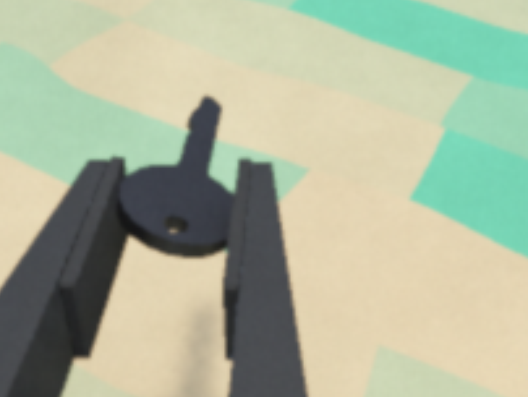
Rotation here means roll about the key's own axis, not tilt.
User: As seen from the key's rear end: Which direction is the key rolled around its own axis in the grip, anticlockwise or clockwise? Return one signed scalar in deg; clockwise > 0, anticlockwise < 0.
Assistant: 19
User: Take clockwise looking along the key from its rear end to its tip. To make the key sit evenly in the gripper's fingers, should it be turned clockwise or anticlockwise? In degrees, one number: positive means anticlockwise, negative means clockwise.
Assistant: 19
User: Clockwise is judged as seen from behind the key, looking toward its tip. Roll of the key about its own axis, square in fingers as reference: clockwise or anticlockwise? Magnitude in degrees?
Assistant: Clockwise, 19°
